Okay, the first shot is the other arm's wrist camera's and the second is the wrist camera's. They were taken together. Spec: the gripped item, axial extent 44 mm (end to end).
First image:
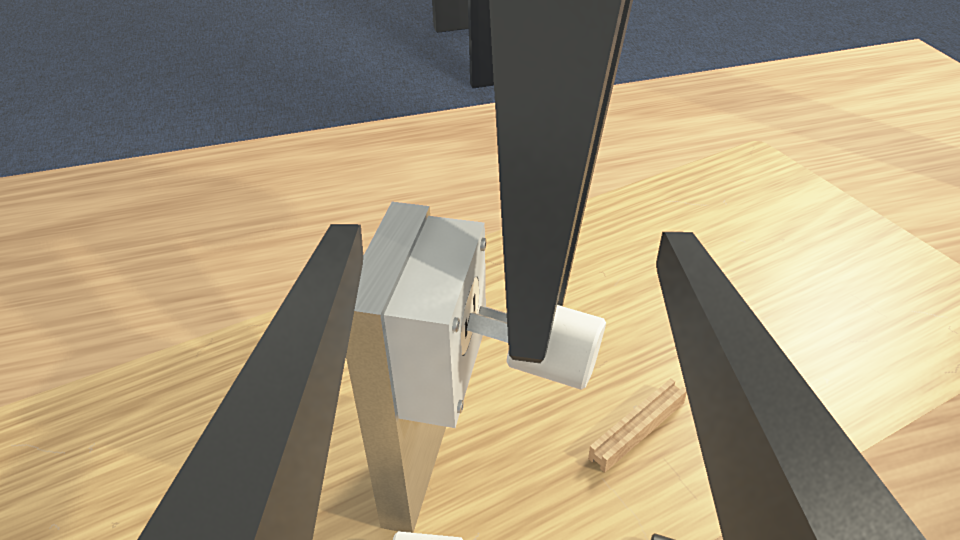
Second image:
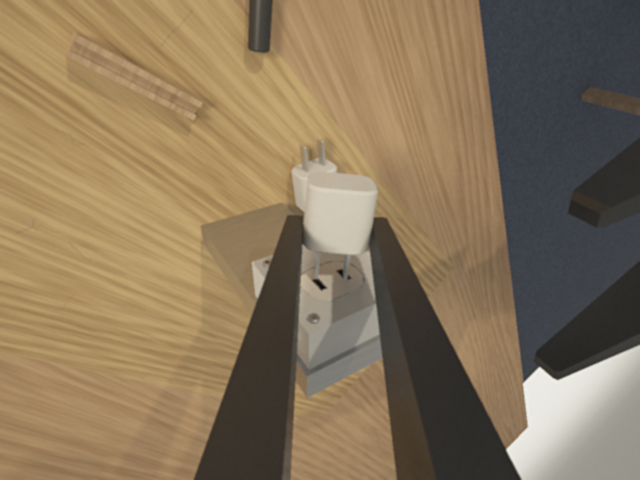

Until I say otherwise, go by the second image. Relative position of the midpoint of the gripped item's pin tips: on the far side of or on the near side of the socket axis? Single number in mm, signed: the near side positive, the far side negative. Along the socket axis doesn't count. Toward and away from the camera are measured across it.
-0.5
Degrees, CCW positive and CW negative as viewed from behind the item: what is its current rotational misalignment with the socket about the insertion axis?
-32°
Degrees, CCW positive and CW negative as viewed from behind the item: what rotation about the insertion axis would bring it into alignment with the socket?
32°
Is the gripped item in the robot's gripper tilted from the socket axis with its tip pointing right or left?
left
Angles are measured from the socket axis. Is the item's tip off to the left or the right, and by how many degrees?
The left, 5°
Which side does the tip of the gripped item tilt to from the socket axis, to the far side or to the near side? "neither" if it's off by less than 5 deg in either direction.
near side
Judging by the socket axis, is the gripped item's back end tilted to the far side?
yes
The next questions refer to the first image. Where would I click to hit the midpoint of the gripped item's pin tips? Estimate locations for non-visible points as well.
(473, 317)
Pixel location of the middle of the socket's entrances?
(470, 315)
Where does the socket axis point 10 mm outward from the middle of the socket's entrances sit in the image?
(498, 319)
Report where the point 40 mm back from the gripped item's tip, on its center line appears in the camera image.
(583, 350)
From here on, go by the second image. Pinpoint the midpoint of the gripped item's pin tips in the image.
(330, 276)
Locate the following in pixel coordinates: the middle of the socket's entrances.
(331, 279)
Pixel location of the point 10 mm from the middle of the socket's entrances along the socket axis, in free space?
(332, 261)
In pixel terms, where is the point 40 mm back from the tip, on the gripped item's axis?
(341, 191)
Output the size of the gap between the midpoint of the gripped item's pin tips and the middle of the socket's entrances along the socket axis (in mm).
1.1 mm
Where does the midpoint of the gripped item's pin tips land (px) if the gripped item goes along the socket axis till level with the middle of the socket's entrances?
(330, 278)
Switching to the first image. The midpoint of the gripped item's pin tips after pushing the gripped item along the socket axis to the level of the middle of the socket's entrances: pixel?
(470, 316)
